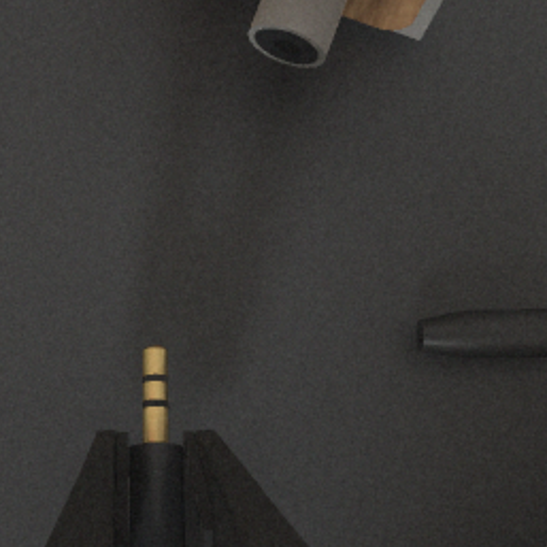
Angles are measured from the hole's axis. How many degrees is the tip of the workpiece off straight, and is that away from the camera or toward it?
7.8°, away from the camera
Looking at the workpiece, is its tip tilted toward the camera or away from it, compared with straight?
away
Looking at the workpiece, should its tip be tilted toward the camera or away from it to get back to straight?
toward
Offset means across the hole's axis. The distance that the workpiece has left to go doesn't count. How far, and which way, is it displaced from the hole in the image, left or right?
2.1 mm left
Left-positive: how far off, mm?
2.1 mm
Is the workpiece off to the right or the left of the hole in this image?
The left
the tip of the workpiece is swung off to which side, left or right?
left
